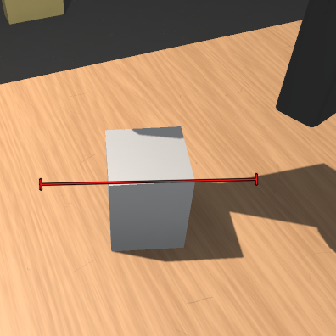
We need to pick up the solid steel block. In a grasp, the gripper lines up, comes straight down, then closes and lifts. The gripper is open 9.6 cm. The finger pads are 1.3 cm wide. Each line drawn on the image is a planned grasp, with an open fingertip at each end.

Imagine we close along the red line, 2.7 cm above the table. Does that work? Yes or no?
Yes
